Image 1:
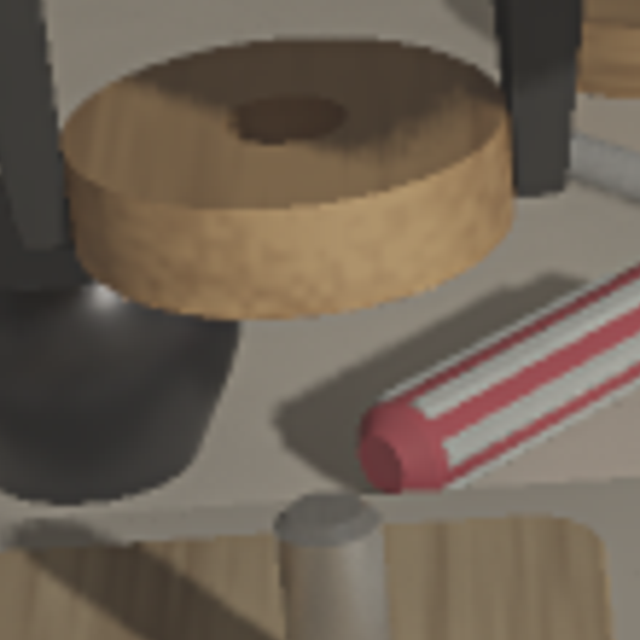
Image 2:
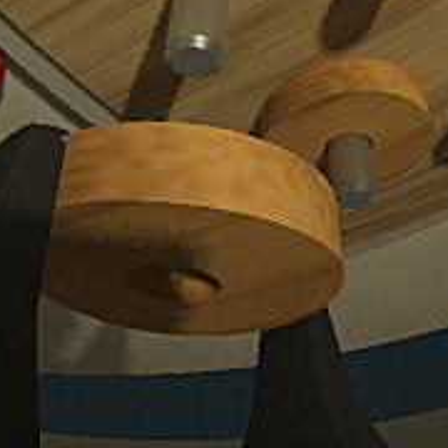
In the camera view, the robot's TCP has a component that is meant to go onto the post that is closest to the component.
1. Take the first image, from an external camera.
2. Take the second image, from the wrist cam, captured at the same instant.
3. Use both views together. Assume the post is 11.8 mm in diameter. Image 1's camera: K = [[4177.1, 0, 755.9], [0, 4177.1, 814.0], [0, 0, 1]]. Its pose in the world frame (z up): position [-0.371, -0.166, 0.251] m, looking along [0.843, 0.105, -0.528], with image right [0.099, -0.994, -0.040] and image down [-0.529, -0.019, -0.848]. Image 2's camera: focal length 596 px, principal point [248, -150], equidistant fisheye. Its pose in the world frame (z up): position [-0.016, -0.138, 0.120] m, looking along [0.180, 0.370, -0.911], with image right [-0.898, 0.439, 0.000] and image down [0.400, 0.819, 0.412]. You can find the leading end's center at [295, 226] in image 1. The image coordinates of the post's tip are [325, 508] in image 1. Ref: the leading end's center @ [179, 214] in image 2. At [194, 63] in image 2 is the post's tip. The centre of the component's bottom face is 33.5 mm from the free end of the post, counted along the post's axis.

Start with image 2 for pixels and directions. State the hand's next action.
It's lined up and straight, so guide it straight on.
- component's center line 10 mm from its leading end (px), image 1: [286, 138]
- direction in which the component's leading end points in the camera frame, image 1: [0.04, 0.85, 0.53]
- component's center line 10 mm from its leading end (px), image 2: [174, 271]
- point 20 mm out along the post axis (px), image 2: [185, 146]
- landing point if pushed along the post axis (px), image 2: [193, 63]
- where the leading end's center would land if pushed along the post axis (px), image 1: [325, 508]
